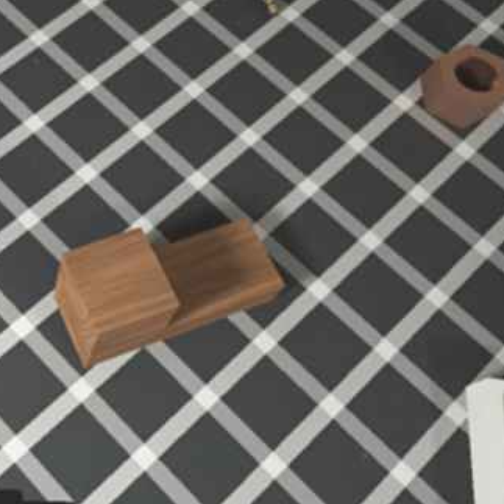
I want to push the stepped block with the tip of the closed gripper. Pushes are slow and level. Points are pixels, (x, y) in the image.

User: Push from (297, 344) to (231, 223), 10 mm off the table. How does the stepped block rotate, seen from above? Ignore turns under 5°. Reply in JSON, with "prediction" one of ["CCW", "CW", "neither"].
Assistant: {"prediction": "CCW"}
